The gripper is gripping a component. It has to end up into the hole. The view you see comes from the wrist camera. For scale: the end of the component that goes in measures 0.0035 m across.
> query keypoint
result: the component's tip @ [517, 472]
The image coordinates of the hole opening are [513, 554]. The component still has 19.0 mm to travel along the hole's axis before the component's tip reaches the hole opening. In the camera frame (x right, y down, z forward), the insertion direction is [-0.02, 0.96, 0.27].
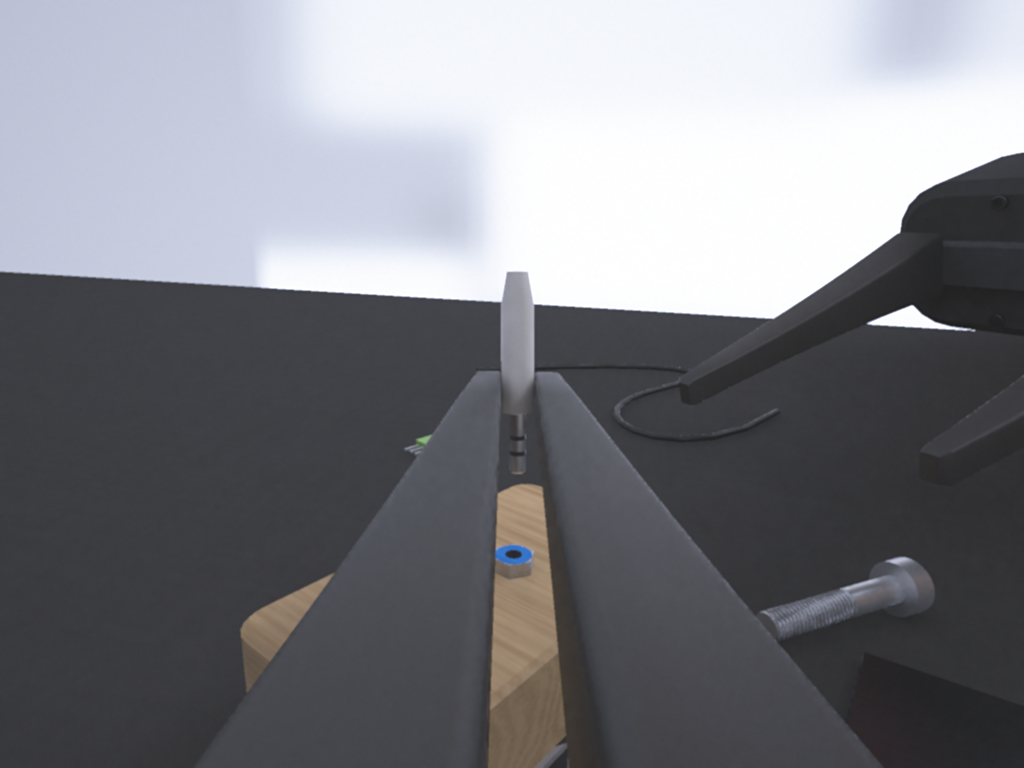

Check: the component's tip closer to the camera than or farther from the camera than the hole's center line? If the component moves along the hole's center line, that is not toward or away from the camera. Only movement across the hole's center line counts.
Farther

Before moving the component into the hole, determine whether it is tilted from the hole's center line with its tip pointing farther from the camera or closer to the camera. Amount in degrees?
Closer, 3 degrees

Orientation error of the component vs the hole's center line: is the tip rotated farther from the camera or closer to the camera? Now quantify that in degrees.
Closer, 3 degrees

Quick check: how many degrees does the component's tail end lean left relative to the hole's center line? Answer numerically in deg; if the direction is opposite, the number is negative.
1

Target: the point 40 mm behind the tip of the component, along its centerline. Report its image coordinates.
[517, 288]

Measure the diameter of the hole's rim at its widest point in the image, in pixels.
17 px

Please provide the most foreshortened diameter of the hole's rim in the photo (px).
9 px

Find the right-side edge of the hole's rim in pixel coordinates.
[522, 554]

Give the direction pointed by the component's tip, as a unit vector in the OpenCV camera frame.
[0.00, 0.98, 0.21]

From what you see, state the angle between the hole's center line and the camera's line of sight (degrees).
60 degrees

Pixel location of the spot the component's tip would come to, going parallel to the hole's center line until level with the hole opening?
[515, 549]
